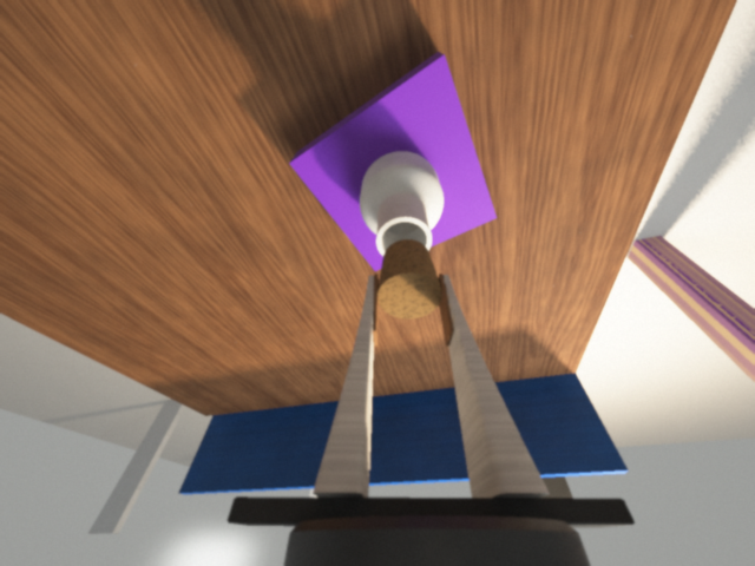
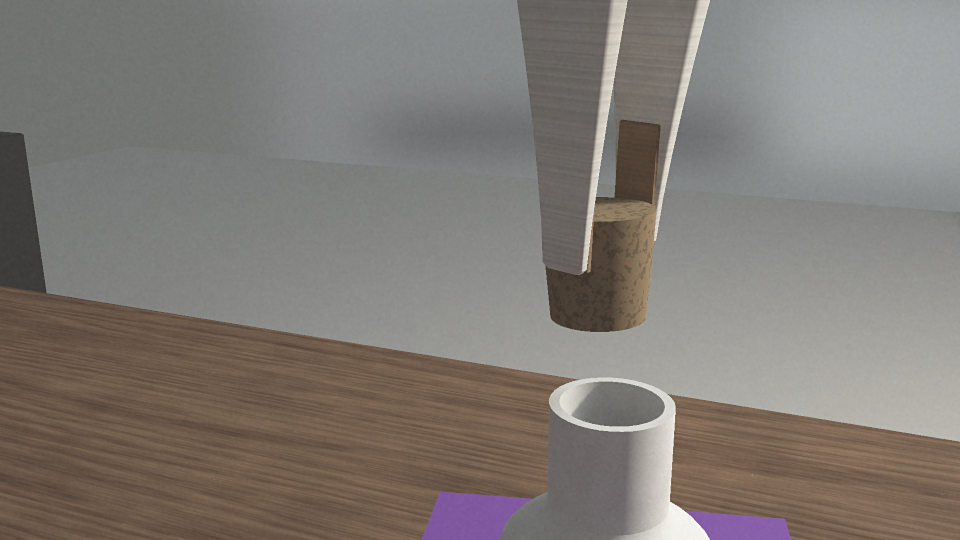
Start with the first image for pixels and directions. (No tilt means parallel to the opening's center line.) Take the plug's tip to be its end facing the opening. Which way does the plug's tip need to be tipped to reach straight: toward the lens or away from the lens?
Toward the lens, by 1.8°.

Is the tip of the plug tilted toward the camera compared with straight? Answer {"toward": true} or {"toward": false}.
{"toward": false}

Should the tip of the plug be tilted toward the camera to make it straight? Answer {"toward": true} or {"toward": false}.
{"toward": true}

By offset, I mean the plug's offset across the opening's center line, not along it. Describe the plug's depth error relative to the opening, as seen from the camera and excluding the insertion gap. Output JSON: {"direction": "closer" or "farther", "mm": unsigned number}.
{"direction": "closer", "mm": 6.2}

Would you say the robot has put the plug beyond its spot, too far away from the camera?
No

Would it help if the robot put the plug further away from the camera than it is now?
Yes
